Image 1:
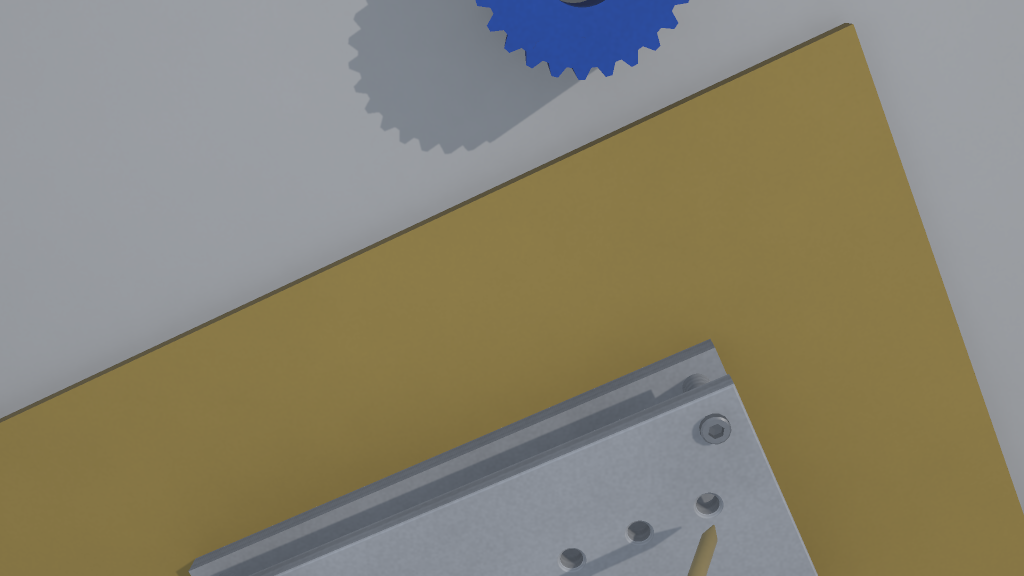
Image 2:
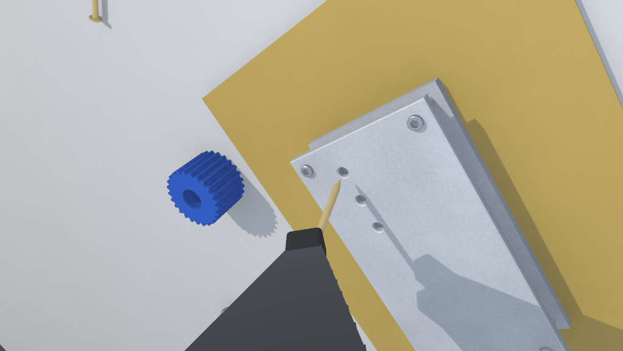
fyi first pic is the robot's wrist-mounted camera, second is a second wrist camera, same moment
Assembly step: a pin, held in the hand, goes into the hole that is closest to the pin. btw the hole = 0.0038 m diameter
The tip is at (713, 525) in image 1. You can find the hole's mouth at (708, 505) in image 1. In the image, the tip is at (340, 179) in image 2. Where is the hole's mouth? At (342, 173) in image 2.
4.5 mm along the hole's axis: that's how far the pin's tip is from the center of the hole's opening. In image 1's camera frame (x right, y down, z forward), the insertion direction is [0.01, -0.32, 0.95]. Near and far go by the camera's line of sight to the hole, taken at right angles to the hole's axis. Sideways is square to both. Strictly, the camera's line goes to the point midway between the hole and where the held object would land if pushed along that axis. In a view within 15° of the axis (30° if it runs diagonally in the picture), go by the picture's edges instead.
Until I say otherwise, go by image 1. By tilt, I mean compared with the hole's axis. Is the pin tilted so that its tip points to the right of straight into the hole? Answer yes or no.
yes

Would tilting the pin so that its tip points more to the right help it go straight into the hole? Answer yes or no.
no

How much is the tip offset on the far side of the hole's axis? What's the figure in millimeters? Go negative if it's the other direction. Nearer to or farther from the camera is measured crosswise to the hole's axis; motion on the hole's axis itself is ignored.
0.8

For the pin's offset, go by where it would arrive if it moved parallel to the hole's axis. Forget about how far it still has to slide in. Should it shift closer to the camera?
Yes

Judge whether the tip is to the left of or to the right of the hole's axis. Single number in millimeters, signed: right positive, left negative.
-0.3
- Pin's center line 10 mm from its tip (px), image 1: (701, 561)
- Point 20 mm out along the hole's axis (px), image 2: (317, 204)
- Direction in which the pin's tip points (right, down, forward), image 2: [0.34, -0.77, 0.53]
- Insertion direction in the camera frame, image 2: [0.45, -0.49, 0.75]
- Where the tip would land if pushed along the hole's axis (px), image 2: (345, 173)
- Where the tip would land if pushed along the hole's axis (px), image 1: (708, 510)

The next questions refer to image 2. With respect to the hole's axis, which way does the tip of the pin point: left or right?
Left

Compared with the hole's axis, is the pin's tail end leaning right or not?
Yes

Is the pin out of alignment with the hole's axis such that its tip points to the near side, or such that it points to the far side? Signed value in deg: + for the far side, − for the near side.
-16

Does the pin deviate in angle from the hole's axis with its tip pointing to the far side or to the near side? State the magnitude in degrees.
16° to the near side

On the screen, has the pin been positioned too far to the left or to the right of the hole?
It has been positioned too far to the right.
